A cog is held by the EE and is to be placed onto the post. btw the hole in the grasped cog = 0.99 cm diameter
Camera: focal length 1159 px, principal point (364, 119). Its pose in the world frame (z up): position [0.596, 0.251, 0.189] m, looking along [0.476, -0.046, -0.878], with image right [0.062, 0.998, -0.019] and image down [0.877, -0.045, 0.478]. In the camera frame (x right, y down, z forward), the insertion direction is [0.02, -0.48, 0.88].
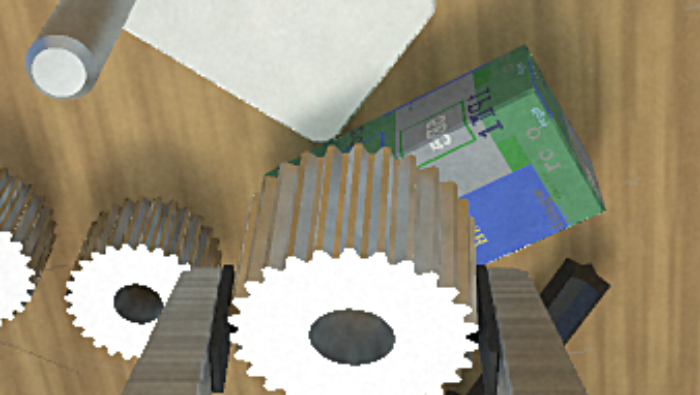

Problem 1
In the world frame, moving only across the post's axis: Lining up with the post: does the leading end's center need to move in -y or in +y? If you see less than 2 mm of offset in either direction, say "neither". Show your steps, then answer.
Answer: Move right ≈ -42.2 mm, along [0.35, 0.94, 0.00]
Move away from the camera ≈ -1.7 mm, along [0.94, -0.35, 0.00]
y: -42.2 × 0.94 + -1.7 × -0.35 = -39.1 mm
Answer: -y

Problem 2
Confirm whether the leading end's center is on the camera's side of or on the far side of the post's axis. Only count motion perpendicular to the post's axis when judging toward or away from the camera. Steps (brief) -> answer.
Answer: Leading end at (360, 230), post at (58, 72)
Gap along the axis ≈ 15.6 mm
Pushed straight on, it lands at (363, 166)
Its miss has a component of 10.8 px away from the camera
Scale that way ≈ 6.49 px/mm
Offset = 10.8 / 6.49 = 1.7 mm
Answer: far side

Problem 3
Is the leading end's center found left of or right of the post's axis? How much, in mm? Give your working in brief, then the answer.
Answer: Leading end at (360, 230), post at (58, 72)
Gap along the axis ≈ 15.6 mm
Pushed straight on, it lands at (363, 166)
Its miss has a component of 318.2 px right
Scale that way ≈ 7.54 px/mm
Offset = 318.2 / 7.54 = 42.2 mm
Answer: right, 42.2 mm

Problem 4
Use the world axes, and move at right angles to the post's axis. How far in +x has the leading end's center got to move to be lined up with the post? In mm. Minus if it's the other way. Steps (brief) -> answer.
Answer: Move right ≈ -42.2 mm, along [0.35, 0.94, 0.00]
Move away from the camera ≈ -1.7 mm, along [0.94, -0.35, 0.00]
x: -42.2 × 0.35 + -1.7 × 0.94 = -16.4 mm
Answer: -16.4

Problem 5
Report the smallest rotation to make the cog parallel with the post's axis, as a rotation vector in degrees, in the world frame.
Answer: [-3, -11, 0]

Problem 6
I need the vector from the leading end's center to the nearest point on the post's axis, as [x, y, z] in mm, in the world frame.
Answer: [-16.4, -38.9, 0.0]

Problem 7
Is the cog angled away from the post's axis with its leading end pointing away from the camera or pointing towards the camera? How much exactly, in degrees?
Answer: towards, 11°

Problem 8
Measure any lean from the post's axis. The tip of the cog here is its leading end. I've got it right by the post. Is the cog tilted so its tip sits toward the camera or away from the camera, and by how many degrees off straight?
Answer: Tip toward the camera, 11°

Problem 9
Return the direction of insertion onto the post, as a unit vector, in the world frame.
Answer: [0.00, 0.00, -1.00]
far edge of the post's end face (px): (54, 95)
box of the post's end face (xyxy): [31, 48, 85, 96]
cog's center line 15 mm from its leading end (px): (353, 323)
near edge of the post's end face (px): (63, 49)
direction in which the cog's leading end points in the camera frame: [0.05, -0.63, 0.77]
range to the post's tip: 15.7 cm
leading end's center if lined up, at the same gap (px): (26, 130)
